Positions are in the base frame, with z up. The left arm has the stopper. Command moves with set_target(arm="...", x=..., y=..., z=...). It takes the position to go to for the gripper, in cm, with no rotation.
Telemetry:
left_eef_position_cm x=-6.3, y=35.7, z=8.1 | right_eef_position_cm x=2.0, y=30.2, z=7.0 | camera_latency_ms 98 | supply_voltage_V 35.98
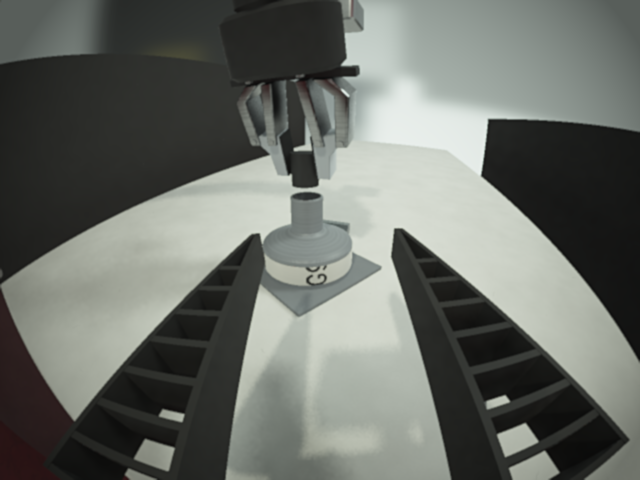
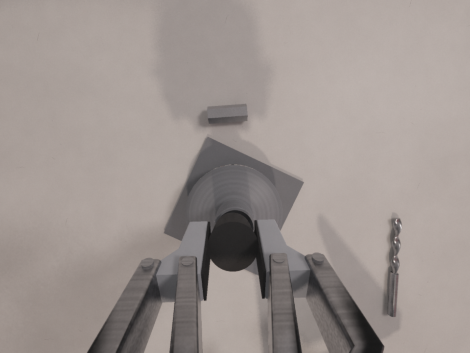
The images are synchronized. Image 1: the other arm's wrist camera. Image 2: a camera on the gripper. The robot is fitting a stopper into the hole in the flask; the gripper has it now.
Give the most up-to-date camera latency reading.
98 ms

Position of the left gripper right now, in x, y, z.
x=-6.3, y=35.7, z=8.1

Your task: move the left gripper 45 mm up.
set_target(arm="left", x=-6.3, y=35.7, z=12.6)
